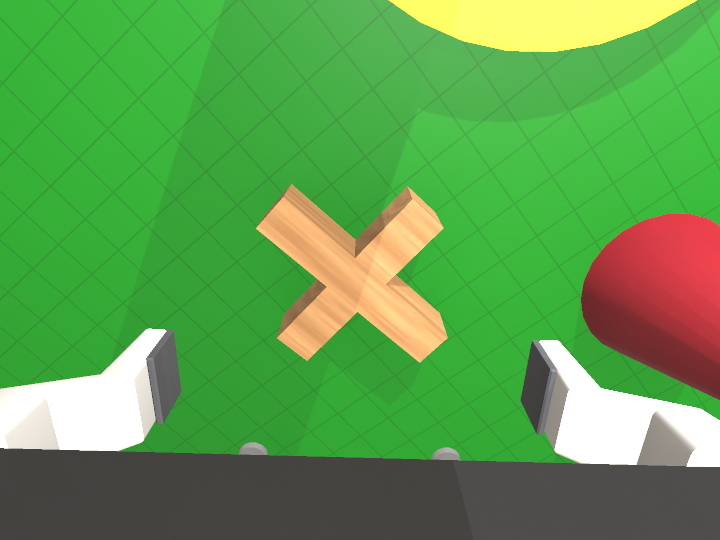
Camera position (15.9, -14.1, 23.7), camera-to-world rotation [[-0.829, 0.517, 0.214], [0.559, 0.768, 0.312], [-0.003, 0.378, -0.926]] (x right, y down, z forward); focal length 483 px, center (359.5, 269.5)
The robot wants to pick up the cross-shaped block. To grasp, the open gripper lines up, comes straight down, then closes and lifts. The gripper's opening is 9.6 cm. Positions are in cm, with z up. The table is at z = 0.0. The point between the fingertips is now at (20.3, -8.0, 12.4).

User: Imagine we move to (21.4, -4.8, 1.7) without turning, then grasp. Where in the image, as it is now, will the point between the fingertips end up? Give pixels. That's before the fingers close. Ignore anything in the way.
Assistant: (373, 301)

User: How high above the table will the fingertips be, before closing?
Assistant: 1.7 cm

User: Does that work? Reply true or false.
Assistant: true
